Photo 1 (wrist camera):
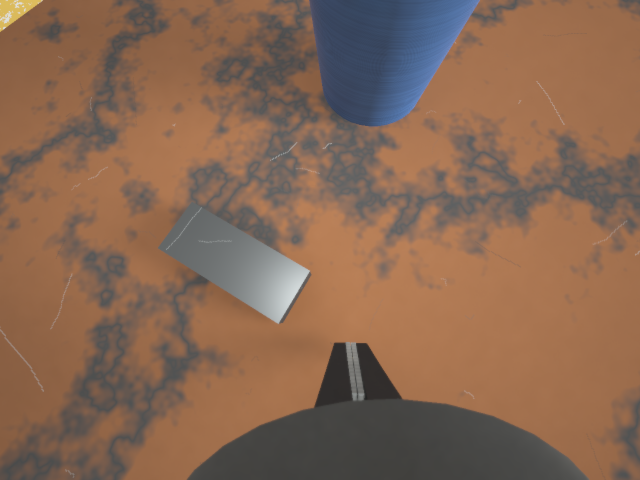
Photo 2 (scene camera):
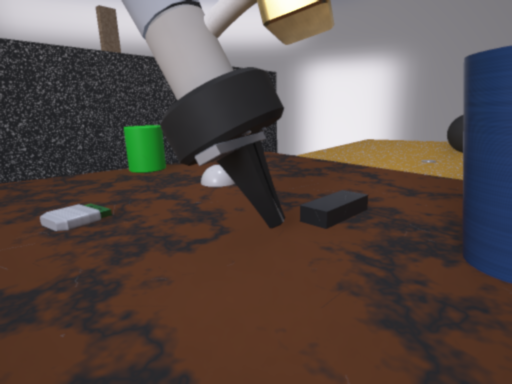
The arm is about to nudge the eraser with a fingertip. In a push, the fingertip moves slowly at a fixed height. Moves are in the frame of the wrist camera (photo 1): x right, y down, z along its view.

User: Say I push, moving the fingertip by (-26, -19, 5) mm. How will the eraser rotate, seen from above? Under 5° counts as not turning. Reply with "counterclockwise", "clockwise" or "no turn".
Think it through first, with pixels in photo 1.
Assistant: The push goes from (350, 351) to (285, 299).
In photo 1, it goes mostly left.
The center of mass is at (237, 262).
The push's line passes through the center of mass.
Pushing left, through the center of mass, slides it with almost no turn.
Answer: no turn

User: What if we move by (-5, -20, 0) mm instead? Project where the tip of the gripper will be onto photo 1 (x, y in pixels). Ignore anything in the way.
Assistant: (337, 299)
